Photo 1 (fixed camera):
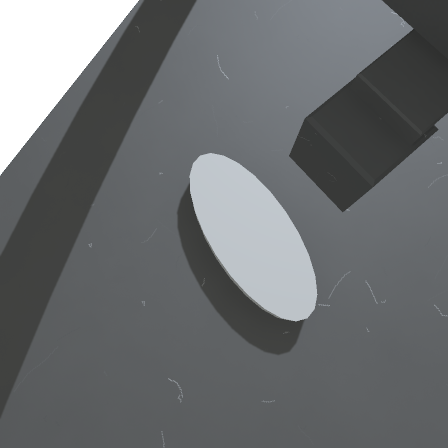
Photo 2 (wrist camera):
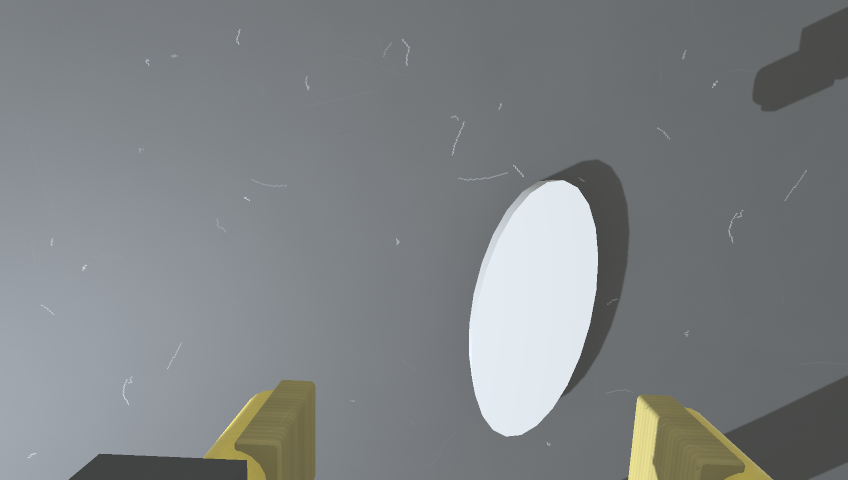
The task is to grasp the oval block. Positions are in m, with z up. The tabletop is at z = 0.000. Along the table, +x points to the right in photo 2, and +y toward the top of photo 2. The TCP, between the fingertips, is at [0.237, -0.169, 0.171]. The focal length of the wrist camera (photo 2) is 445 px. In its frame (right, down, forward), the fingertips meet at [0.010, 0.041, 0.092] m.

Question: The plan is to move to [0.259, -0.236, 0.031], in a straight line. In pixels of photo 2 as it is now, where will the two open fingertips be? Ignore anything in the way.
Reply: [428, 399] and [549, 404]

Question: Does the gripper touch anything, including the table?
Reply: No.

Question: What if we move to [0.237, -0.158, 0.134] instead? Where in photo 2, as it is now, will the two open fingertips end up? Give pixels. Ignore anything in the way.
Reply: [348, 321] and [576, 330]

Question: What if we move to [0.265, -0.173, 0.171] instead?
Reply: [450, 450] and [766, 463]

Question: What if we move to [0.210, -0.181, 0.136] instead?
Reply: [257, 400] and [481, 410]

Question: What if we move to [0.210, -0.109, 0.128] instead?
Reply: [255, 148] and [483, 156]

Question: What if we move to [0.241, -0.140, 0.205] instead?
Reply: [268, 374] and [808, 396]

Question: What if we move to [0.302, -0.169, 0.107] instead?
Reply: [551, 327] and [741, 334]
